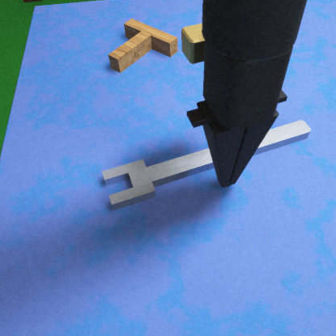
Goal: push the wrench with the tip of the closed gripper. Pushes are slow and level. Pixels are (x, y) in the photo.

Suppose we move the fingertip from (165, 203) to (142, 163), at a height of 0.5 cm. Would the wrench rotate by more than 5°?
Yes.

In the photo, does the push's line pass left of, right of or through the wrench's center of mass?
Left of it

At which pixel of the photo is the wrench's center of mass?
(203, 160)

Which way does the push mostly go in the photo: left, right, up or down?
up
